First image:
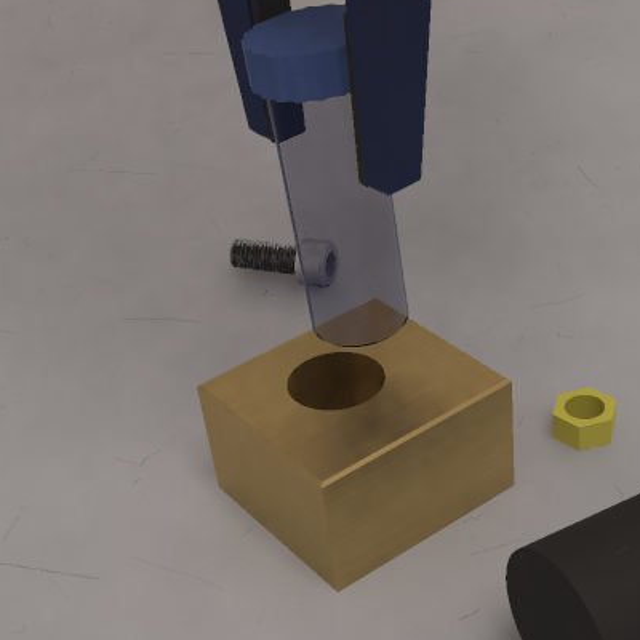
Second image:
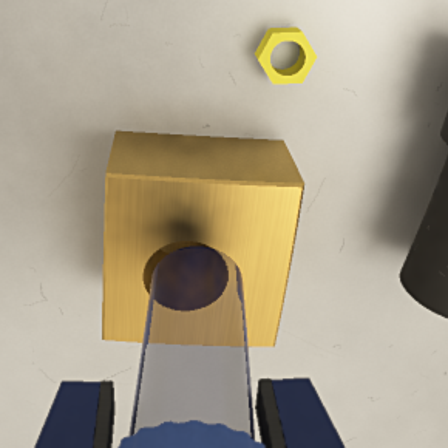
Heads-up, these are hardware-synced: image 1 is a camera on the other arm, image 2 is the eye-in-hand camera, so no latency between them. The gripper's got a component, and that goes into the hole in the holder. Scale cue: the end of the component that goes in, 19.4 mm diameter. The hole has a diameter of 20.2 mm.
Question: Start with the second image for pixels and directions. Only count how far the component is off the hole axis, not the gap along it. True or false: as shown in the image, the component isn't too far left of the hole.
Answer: True
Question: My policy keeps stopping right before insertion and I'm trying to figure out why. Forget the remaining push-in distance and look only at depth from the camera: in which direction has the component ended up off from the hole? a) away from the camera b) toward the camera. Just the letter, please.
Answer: b
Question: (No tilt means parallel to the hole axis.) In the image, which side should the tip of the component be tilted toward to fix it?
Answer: Left
